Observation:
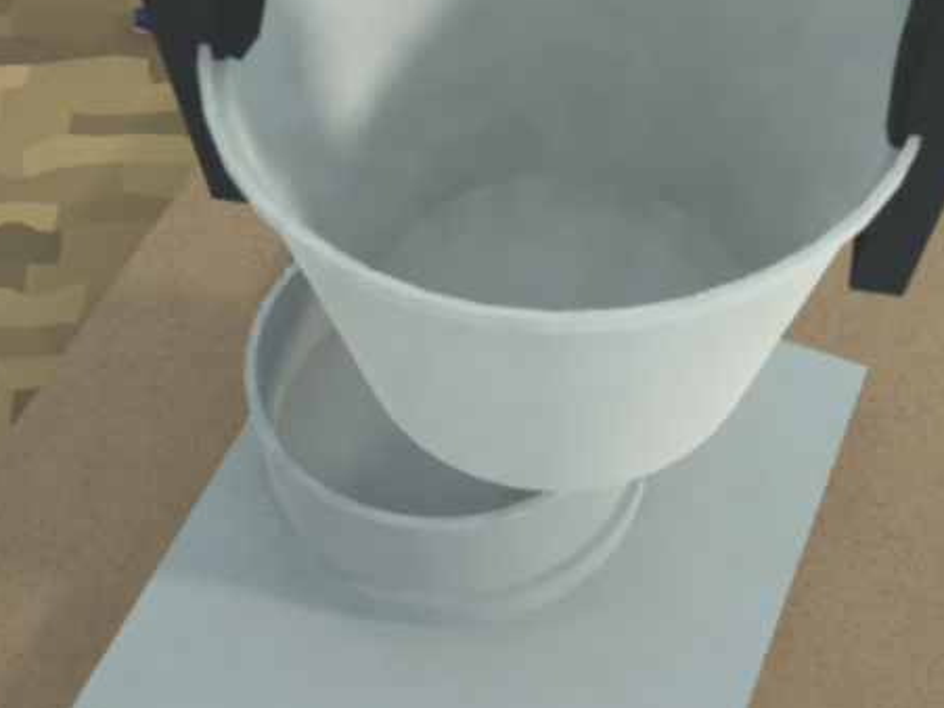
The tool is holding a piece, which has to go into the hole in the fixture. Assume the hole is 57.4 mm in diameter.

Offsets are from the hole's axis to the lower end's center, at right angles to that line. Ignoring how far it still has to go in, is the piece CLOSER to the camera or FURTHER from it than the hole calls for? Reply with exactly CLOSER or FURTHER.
CLOSER

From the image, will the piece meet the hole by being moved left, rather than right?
Yes
